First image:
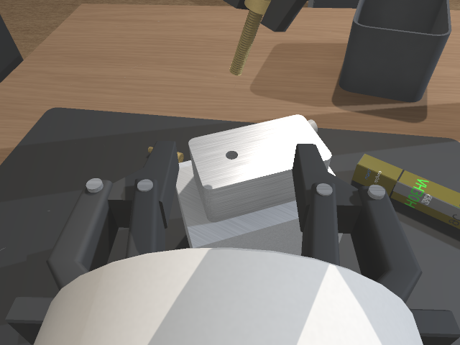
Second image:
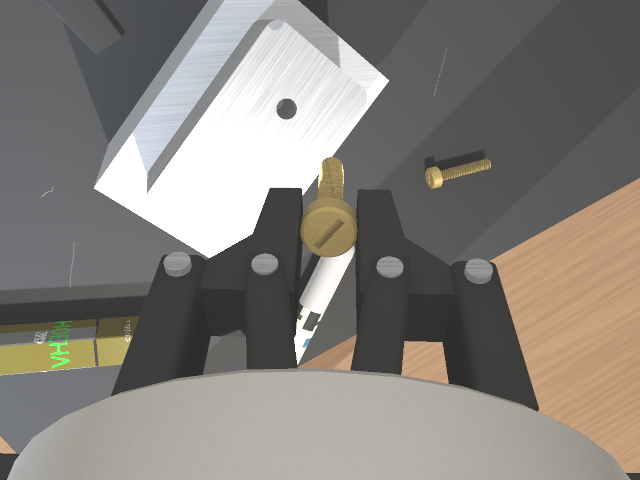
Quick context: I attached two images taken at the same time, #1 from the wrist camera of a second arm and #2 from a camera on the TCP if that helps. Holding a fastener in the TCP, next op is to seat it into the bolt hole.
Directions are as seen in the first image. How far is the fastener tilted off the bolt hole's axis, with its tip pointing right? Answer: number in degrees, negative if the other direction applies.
-18
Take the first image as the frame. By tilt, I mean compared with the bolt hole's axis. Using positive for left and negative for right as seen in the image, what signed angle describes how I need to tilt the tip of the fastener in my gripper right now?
-18°
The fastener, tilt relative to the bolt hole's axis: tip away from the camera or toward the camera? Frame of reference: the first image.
away
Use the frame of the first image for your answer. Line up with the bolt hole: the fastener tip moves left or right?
left
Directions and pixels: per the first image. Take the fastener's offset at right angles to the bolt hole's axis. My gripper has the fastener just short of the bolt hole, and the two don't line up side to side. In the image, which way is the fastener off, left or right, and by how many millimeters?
Right, 3 mm
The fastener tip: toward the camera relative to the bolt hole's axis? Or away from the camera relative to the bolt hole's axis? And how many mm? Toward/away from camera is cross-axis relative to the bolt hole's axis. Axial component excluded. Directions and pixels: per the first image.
away, 8 mm
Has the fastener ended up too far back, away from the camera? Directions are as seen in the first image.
Yes
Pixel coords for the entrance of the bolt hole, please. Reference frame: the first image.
[231, 155]
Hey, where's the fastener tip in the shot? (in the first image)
[235, 72]
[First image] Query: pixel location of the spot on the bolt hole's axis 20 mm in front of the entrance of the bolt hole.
[230, 125]
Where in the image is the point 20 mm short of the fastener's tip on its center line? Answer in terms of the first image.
[249, 31]
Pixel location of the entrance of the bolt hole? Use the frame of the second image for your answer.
[286, 109]
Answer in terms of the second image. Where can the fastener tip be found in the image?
[331, 167]
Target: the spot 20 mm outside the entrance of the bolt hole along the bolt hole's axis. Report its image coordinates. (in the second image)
[301, 118]
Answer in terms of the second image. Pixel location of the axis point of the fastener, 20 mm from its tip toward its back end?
[330, 201]
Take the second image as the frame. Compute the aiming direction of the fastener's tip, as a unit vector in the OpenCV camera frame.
[0.03, -0.48, 0.88]
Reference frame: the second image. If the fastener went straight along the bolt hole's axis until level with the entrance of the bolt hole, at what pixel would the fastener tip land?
[293, 135]
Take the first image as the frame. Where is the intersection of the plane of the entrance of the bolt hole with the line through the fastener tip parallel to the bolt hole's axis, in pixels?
[237, 144]
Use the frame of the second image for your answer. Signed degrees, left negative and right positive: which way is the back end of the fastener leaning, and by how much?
-16°
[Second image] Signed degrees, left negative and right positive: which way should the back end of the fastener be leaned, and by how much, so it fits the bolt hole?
+16°
